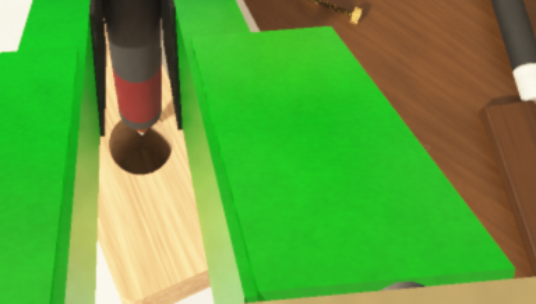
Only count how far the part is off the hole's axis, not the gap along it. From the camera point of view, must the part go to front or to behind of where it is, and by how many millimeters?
To front, 2 mm
